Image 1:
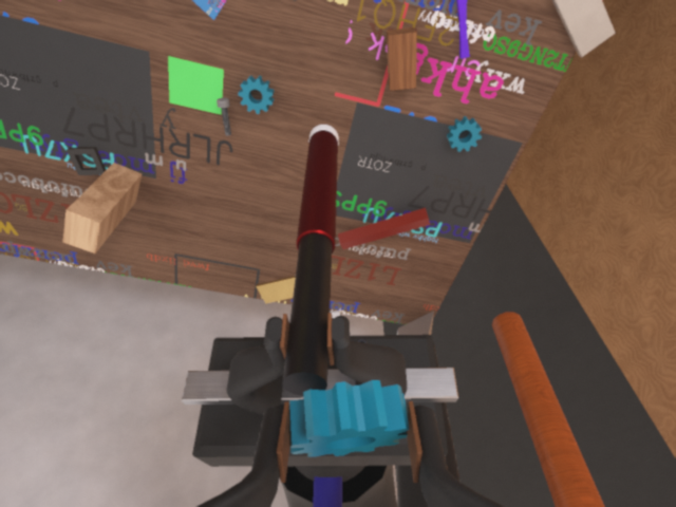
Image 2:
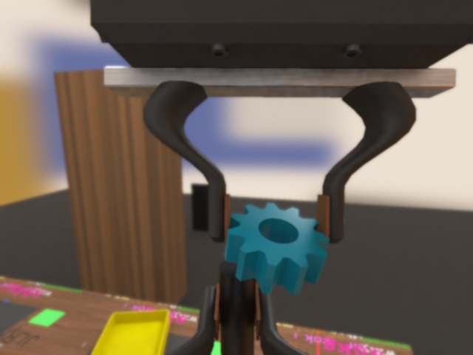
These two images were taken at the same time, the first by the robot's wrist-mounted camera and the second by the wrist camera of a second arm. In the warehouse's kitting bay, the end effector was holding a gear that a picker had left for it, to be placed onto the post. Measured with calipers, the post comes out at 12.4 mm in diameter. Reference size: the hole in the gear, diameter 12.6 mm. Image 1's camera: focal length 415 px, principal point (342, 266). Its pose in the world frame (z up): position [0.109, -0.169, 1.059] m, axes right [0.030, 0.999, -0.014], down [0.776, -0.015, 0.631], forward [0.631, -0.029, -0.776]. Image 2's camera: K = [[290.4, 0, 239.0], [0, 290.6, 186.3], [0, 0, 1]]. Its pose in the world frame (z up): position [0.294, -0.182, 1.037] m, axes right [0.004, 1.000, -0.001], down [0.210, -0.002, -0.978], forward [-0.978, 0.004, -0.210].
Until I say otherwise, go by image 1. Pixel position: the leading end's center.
(345, 401)
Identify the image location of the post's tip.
(304, 384)
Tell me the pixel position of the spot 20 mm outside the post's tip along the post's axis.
(299, 459)
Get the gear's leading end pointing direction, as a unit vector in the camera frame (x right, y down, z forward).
[-0.12, -0.82, 0.56]
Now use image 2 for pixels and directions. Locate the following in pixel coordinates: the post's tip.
(237, 267)
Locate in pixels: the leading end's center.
(272, 256)
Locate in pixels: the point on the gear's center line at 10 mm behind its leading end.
(278, 231)
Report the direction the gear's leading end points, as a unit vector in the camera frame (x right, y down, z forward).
[-0.12, 0.87, 0.48]
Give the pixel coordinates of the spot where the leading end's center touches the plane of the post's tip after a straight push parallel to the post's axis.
(271, 268)
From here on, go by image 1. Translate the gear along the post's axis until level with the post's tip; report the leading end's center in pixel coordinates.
(345, 385)
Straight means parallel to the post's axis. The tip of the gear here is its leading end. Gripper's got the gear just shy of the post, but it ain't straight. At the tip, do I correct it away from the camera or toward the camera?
Away
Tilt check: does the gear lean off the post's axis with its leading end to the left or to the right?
left
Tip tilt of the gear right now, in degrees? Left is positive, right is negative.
+7.7°
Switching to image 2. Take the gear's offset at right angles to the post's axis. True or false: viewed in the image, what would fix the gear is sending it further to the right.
False
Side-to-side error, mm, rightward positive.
11.3 mm
